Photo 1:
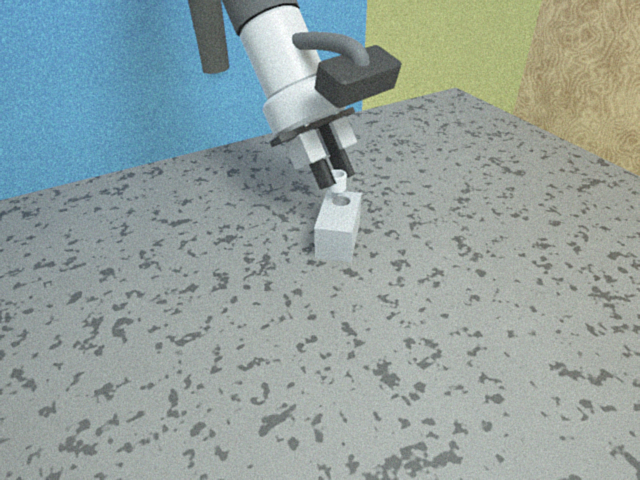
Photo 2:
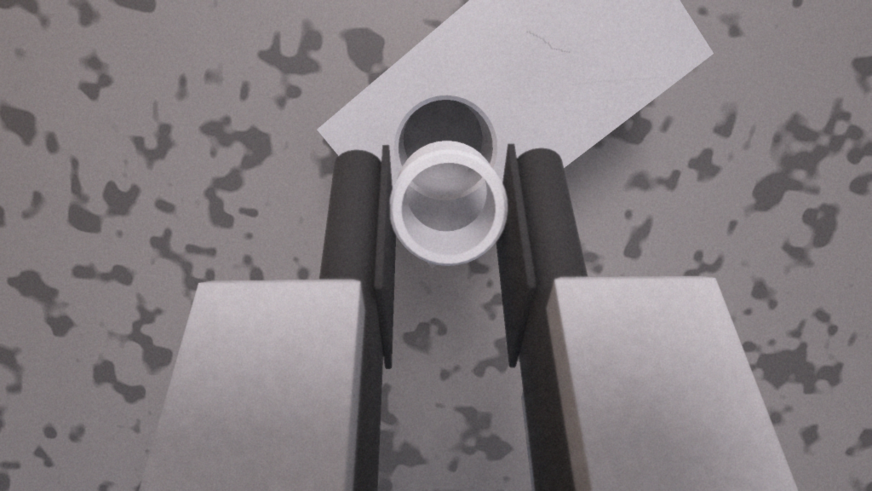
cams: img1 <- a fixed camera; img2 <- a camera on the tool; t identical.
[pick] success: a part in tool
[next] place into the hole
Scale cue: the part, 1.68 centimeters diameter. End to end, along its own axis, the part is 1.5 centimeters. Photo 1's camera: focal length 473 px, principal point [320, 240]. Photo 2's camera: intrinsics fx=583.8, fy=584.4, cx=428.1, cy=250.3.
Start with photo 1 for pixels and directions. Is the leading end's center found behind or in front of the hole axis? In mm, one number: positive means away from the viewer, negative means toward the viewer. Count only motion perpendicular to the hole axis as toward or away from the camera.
4.6

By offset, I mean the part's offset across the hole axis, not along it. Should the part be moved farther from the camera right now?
No

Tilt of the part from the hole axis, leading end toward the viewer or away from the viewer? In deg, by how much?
1° toward

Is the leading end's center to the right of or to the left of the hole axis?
Left
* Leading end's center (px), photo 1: [337, 187]
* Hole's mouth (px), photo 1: [341, 200]
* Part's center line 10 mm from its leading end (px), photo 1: [337, 178]
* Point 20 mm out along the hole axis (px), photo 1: [341, 182]
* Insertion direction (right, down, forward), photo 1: [0.01, 0.78, 0.63]
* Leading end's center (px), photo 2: [446, 192]
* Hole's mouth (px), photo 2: [445, 148]
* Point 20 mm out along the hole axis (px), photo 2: [449, 161]
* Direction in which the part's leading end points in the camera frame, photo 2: [0.01, -0.27, 0.96]
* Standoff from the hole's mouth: 11.1 mm
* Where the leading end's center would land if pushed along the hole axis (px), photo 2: [444, 182]
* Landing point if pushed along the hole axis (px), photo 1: [336, 197]

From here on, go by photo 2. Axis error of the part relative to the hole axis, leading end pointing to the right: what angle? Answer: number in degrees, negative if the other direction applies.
1
